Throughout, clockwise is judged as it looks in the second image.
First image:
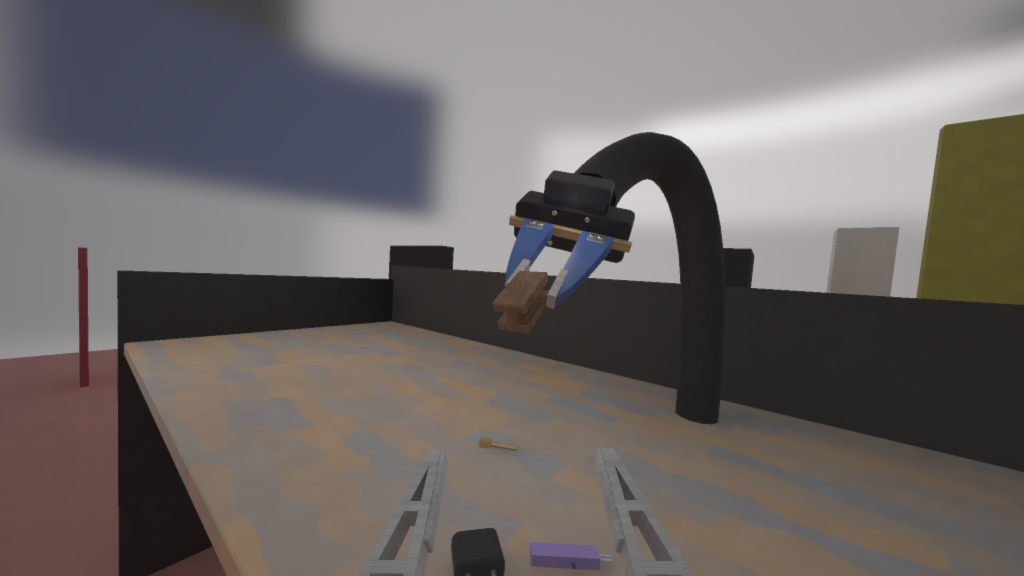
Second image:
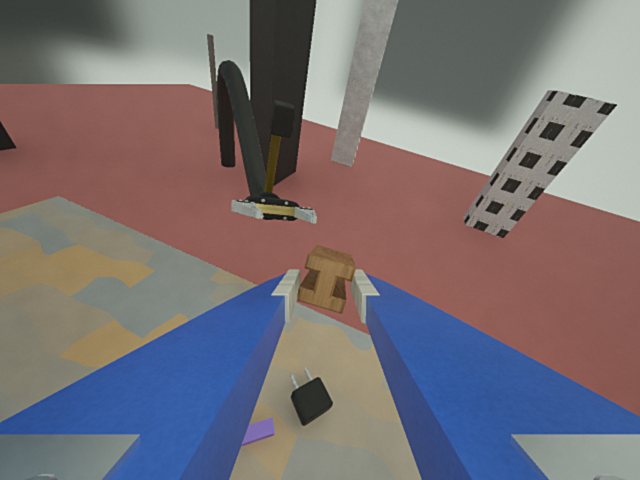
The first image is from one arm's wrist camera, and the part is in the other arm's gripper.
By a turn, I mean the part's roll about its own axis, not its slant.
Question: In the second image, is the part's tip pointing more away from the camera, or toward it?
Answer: Away

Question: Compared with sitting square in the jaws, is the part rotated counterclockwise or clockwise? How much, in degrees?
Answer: Clockwise, 15.6°
